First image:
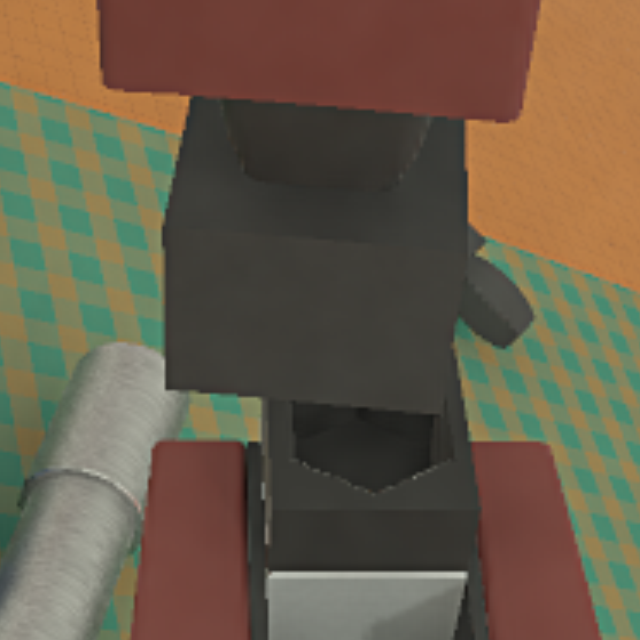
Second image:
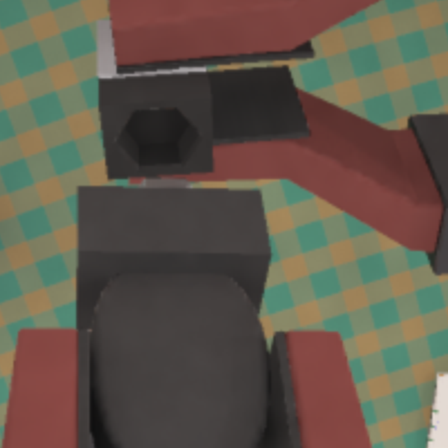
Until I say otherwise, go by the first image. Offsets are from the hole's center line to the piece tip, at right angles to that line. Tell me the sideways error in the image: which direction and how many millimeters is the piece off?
Left, 5 mm
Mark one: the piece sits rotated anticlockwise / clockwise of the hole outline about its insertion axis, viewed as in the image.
clockwise
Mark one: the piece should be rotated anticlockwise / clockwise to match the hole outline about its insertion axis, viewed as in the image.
anticlockwise
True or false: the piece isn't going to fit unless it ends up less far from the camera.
False
